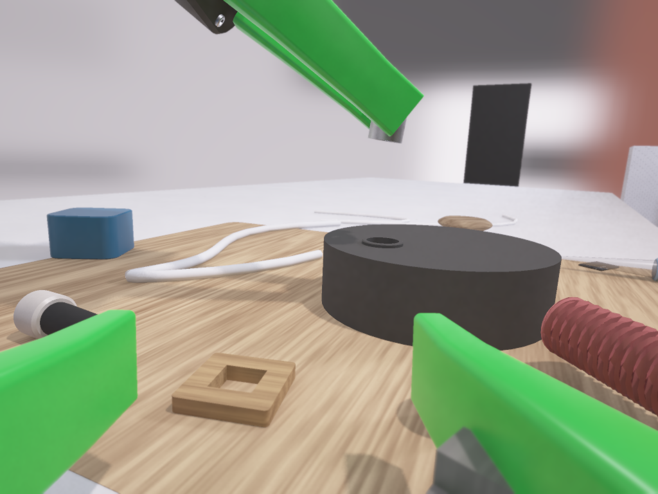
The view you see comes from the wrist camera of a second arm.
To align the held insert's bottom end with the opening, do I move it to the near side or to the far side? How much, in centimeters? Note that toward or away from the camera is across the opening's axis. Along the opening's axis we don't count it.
Hard to tell from this view: probably between 0.10 cm to the near side and 0.90 cm to the far side. I'd look again from closer, or from another side.
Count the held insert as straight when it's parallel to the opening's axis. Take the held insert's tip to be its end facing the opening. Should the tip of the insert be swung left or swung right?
It should be swung right.
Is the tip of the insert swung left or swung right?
It's swung left.
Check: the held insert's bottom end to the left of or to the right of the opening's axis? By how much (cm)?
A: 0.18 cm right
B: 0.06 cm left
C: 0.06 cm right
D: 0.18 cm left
D
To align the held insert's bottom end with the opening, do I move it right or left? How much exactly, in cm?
Right, 0.18 cm
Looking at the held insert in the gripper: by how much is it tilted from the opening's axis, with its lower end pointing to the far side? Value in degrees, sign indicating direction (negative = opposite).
0
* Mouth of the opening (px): (382, 240)
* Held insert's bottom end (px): (384, 140)
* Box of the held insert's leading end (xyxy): [367, 137, 401, 143]
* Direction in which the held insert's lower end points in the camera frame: [-0.17, 0.96, 0.23]
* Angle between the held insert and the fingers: 60°
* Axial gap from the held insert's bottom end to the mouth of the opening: 4.14 cm
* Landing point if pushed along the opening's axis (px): (378, 241)
